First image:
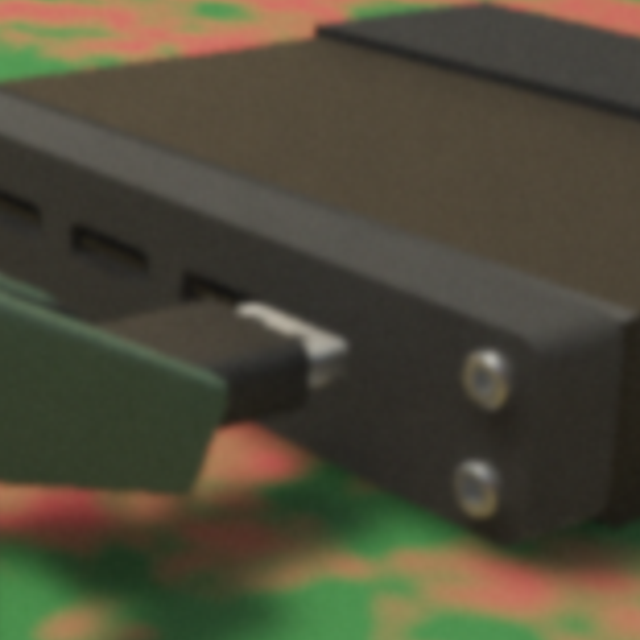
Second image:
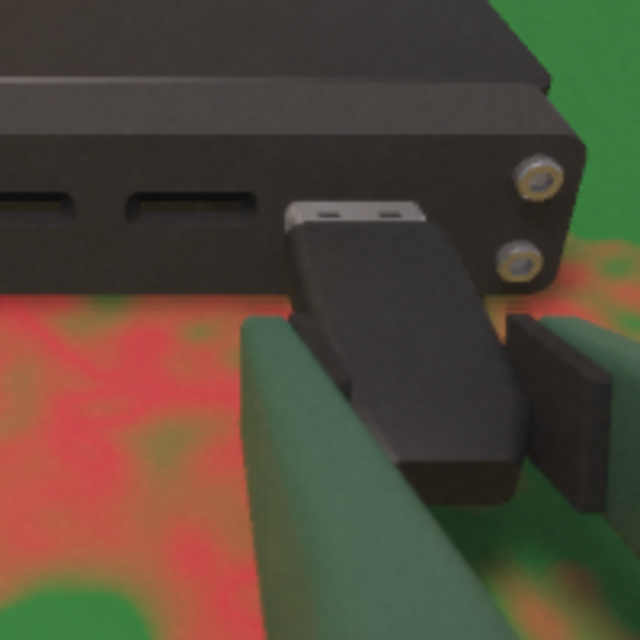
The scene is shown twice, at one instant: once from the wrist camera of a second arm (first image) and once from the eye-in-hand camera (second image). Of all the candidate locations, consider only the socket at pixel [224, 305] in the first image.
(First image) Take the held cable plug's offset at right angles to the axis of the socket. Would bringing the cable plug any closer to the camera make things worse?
Yes

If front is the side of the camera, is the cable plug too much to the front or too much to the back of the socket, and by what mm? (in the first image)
Too much to the front, 17.0 mm.

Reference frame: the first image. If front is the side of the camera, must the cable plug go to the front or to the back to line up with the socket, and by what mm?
To the back, 17.0 mm.

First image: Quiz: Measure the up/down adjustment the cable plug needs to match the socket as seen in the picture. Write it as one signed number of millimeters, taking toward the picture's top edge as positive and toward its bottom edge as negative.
+5.8 mm

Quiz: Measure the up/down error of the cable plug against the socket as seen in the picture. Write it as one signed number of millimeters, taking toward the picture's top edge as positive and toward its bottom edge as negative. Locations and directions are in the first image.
-5.8 mm

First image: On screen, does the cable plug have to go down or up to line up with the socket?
Up
